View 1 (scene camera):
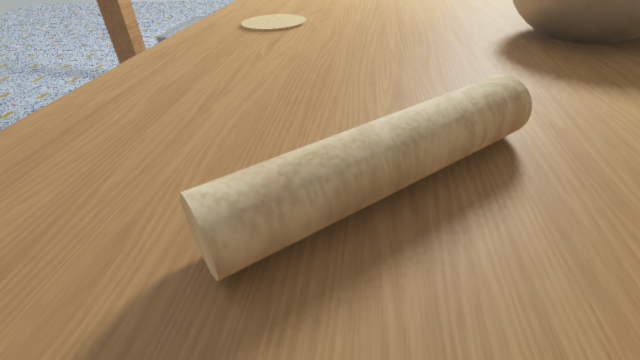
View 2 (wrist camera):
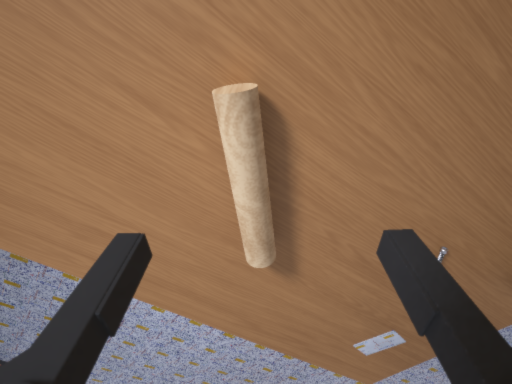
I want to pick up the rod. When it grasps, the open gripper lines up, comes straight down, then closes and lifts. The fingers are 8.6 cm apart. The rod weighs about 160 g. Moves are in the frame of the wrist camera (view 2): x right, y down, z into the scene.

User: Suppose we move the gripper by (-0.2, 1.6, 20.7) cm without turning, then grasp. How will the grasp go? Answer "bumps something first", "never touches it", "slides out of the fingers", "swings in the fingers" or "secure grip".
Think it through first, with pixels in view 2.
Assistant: Open fingertips: (220, 221) and (292, 220)
Their height above the table: 1.9 cm
Way in: clear.
The fingers overlap it by 2.1 cm from their tips.
Width at the pads: 4.0 cm
Once gripped, the pads press on it about 5° from head-on.
Weight: about 160 g
Center of mass: (250, 189), 4.7 cm horizontally from the middle of where it's gripped
The pads can hold that.
Answer: secure grip
